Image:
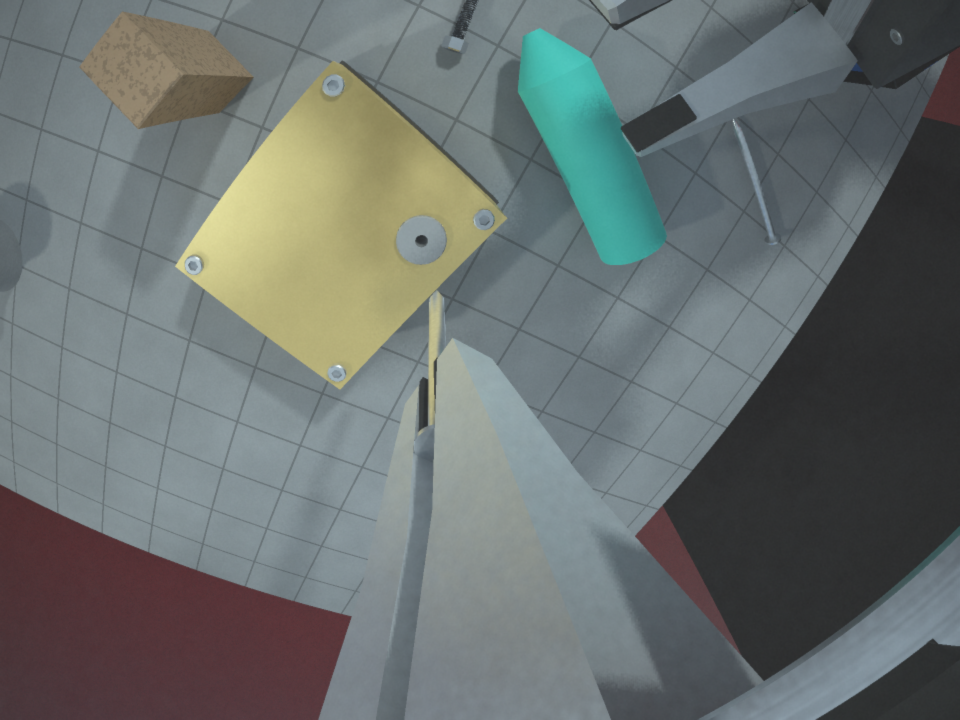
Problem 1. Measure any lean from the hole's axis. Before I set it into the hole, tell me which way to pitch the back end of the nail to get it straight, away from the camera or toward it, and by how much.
Toward the camera by 2°
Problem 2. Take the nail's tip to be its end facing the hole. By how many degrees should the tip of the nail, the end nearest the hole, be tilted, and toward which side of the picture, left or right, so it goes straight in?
4° to the left
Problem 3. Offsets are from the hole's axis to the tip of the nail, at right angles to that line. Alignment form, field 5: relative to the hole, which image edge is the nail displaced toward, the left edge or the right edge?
Right edge
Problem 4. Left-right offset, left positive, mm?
-2 mm
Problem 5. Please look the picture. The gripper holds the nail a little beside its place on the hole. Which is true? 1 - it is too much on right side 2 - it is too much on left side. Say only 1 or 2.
1
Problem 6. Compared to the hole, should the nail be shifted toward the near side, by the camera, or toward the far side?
Toward the near side, 5 mm.
